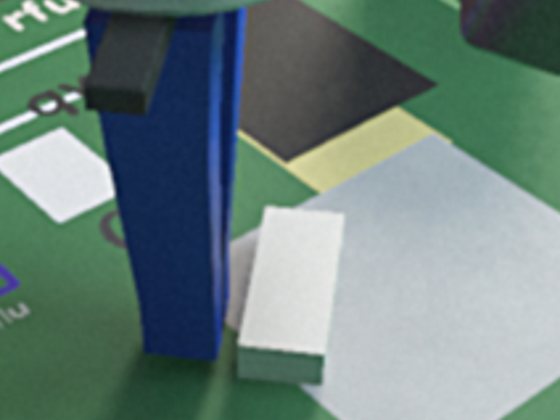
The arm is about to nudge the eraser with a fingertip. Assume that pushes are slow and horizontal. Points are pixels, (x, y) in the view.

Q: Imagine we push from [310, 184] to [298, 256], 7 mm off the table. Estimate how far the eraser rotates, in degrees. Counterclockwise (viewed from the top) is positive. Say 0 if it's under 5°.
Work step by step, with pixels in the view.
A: In the view, it goes mostly down.
The center of mass is at [293, 292].
The push's line passes through the center of mass.
Pushing down, through the center of mass, slides it with almost no turn.
Answer: 0
